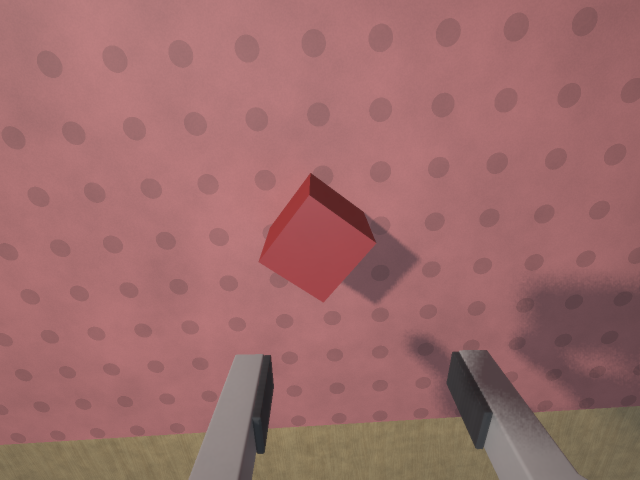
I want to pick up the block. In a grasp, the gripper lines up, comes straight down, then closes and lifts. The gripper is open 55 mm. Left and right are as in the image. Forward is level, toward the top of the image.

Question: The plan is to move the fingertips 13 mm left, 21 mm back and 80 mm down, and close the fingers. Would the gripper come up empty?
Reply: Yes

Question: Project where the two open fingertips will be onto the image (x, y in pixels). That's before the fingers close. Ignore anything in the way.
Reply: (268, 290) and (367, 288)
